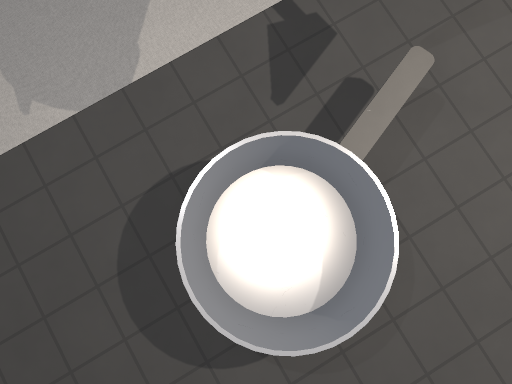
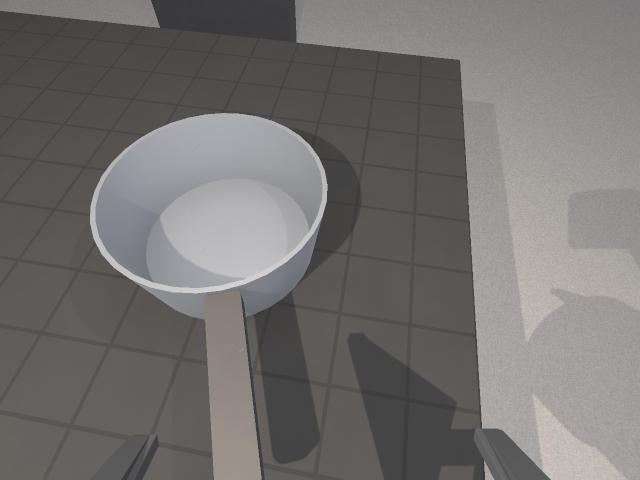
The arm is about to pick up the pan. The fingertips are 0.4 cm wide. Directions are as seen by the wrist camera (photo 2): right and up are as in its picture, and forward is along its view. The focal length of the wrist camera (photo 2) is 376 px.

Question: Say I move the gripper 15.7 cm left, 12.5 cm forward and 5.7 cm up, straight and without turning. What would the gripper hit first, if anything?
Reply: Nothing

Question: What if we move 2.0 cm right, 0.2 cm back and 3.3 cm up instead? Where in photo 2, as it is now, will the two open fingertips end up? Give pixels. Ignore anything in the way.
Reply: (230, 322) and (549, 318)

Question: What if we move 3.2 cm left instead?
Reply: (41, 438) and (358, 433)

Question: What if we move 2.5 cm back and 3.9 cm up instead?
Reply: (108, 315) and (520, 310)

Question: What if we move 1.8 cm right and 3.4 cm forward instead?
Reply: (245, 390) and (483, 387)

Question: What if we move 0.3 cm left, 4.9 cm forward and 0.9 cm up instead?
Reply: (202, 352) and (417, 349)
